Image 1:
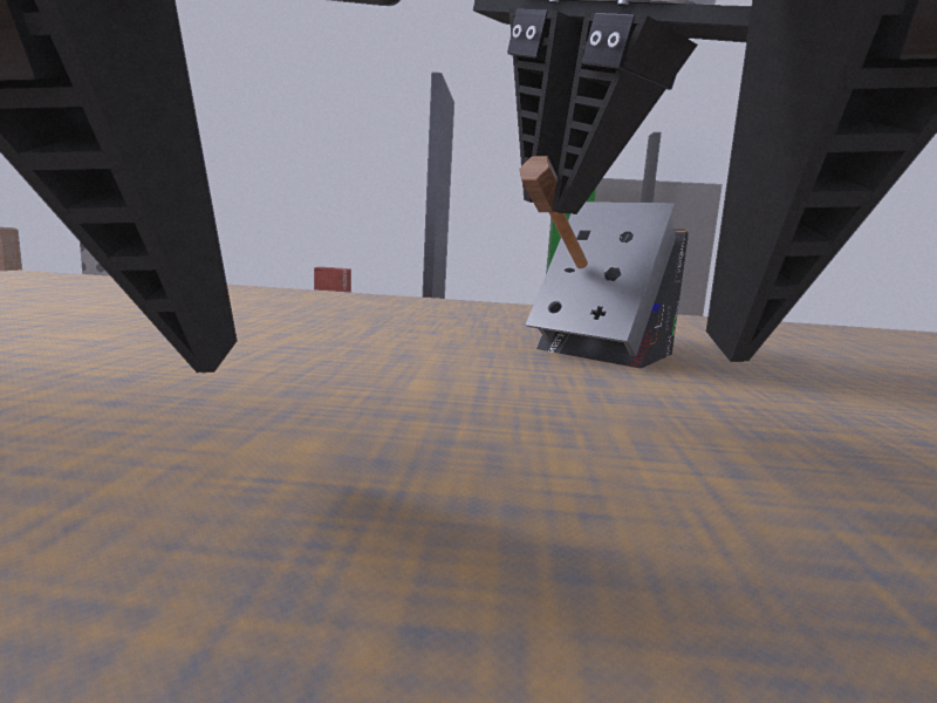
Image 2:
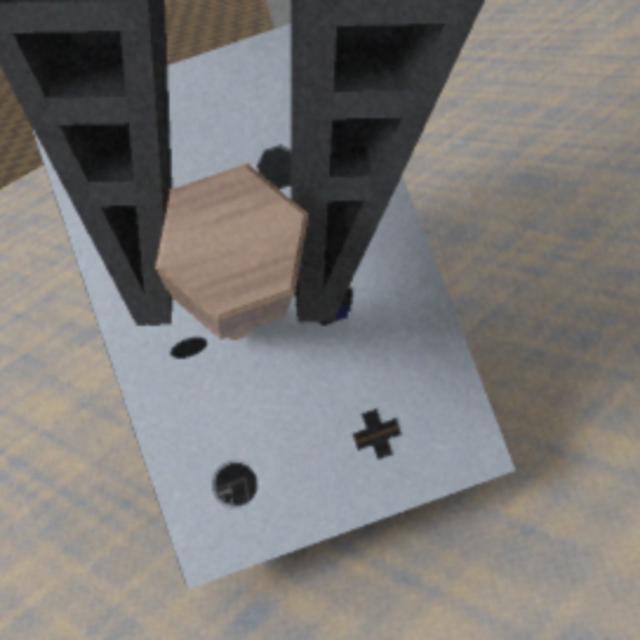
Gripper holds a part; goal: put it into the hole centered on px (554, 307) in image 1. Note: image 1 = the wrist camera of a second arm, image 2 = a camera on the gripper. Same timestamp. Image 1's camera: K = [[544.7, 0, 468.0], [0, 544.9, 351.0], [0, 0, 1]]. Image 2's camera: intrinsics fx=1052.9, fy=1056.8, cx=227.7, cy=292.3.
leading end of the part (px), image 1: (581, 263)
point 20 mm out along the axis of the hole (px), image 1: (541, 286)
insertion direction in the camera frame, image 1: [0.45, 0.45, 0.77]
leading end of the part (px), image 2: (234, 319)
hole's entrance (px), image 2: (236, 484)
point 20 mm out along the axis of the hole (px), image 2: (236, 492)
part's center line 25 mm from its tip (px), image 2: (233, 300)
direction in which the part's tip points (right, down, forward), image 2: [0.01, 0.13, 0.99]
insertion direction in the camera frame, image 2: [0.01, 0.13, 0.99]
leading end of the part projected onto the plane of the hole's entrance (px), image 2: (234, 322)
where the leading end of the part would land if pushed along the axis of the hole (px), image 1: (584, 269)
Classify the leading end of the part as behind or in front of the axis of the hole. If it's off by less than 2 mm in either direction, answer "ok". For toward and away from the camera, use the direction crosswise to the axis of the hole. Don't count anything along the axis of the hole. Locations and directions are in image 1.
behind
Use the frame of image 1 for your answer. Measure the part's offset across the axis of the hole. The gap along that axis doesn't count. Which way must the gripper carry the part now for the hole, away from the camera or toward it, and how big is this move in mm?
Toward the camera, 12.2 mm.
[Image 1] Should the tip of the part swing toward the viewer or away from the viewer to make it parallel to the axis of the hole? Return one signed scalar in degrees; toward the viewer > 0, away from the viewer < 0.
0
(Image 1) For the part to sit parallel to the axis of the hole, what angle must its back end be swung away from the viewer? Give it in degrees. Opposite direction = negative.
0
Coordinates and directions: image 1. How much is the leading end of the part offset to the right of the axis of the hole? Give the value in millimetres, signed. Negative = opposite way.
22.9
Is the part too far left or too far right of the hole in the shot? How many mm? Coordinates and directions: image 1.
Right, 22.9 mm
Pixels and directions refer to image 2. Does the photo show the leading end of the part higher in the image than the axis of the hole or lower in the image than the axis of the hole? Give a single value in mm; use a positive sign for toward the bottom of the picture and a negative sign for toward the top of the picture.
-25.9
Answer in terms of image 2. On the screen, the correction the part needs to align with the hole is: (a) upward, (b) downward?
(b) downward
